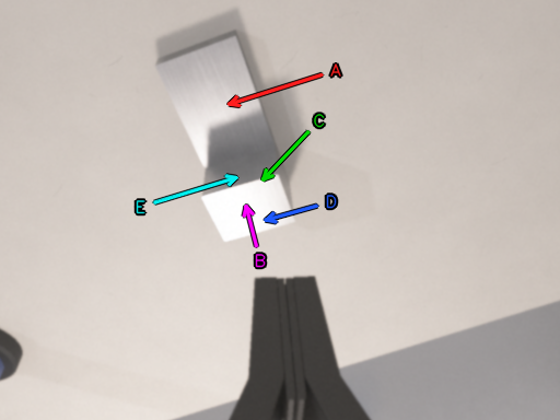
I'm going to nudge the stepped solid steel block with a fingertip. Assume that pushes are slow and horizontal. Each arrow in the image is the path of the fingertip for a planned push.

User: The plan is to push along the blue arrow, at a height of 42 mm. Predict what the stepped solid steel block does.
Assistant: It slides, and turns clockwise by about 20° (seen from above).

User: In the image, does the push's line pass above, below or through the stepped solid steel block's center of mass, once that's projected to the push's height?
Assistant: Below it

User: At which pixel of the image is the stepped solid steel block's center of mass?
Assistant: [240, 163]

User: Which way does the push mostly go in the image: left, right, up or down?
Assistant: left

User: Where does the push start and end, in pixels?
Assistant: From [316, 205] to [266, 219]
